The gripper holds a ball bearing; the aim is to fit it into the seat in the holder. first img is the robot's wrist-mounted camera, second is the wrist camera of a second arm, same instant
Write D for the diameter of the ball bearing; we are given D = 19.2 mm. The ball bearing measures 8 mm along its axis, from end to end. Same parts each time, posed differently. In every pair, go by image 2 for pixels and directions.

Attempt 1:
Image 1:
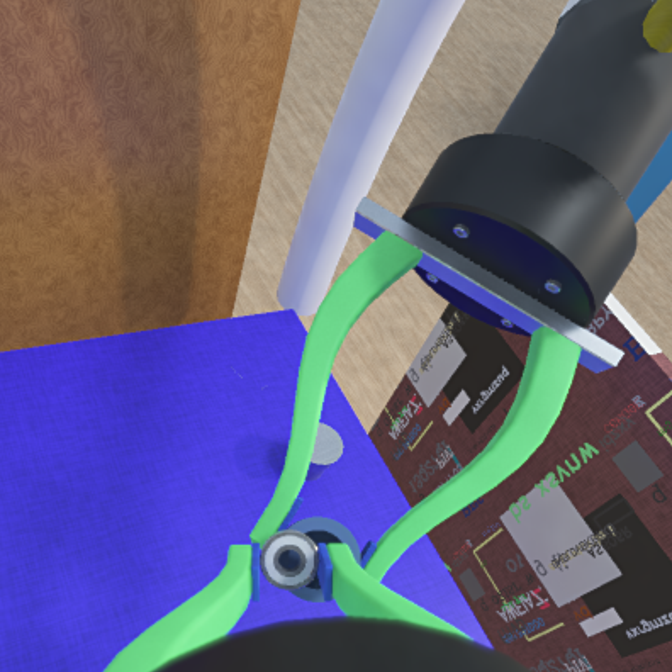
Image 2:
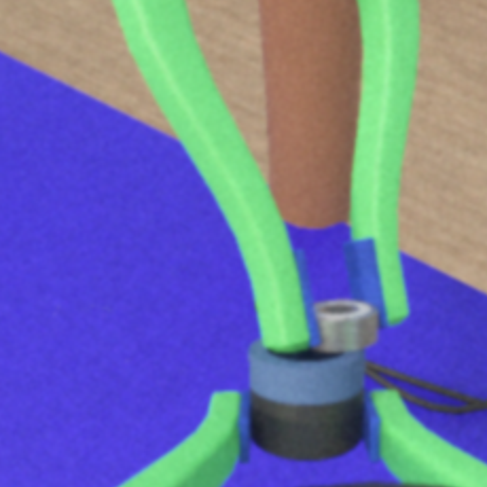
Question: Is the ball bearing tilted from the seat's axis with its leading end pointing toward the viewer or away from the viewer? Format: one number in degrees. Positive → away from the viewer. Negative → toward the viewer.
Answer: -1
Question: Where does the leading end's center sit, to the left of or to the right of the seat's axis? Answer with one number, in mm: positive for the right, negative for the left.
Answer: 8.2
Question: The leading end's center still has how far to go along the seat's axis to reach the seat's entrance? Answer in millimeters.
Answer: 0.7 mm

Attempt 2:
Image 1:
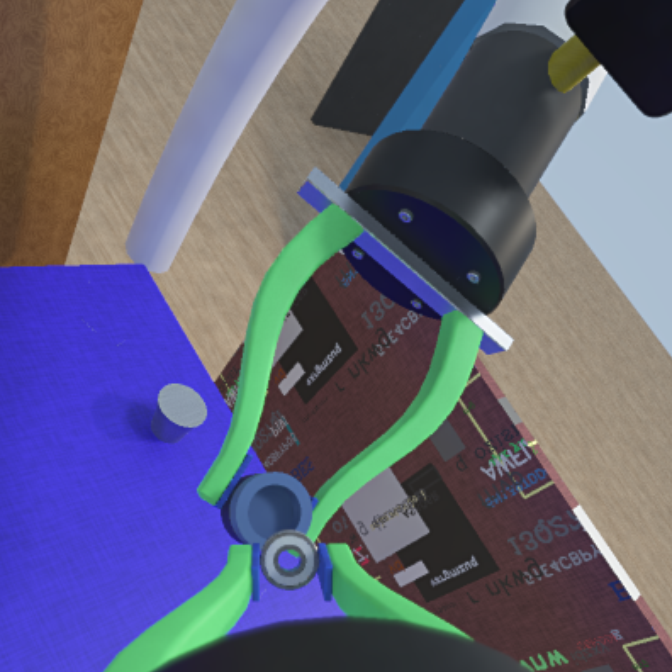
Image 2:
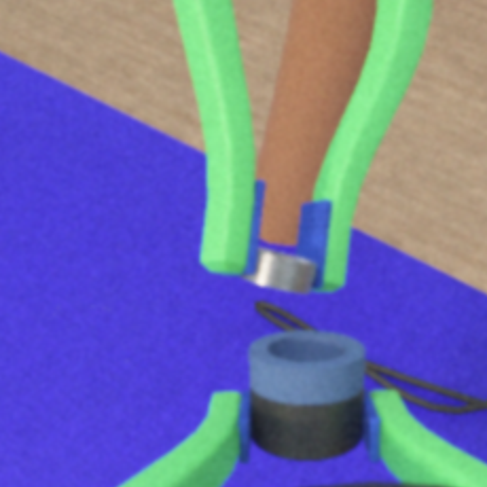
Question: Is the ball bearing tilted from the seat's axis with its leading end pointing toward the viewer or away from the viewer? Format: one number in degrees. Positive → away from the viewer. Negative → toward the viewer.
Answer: -9
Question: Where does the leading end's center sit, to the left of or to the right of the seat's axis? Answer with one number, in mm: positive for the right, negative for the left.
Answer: -8.4
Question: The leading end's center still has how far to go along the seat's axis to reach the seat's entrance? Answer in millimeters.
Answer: 13.2 mm

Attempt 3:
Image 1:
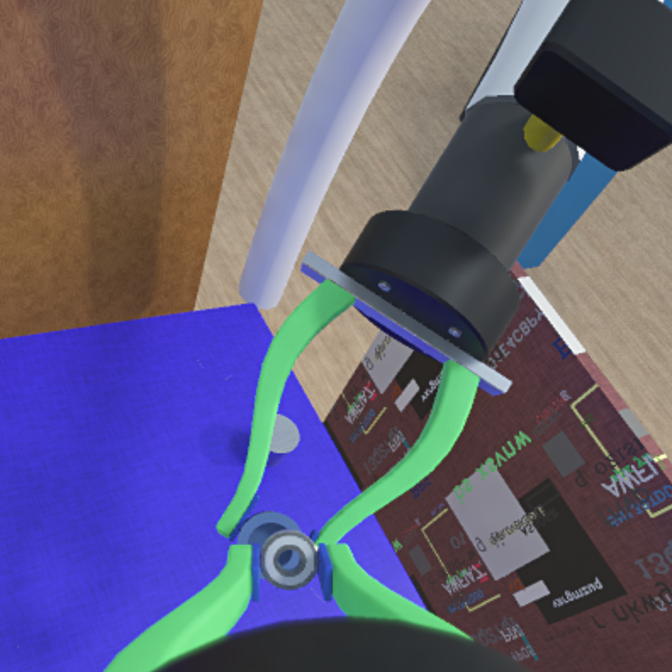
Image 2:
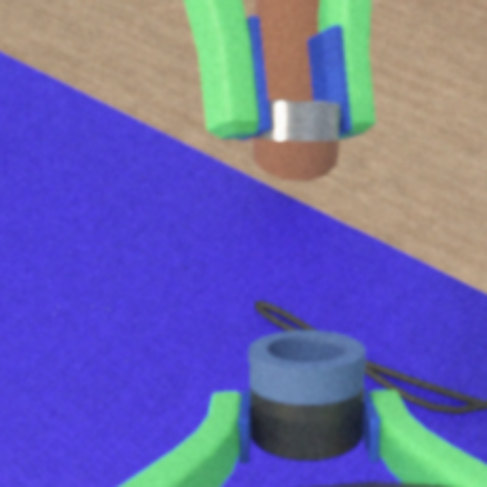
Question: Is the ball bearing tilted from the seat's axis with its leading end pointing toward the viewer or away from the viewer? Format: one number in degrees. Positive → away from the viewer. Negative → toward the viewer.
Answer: -1
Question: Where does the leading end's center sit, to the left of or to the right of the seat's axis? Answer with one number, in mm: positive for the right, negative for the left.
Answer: -2.9
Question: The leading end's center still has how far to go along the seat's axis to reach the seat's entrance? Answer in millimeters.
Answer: 50.2 mm
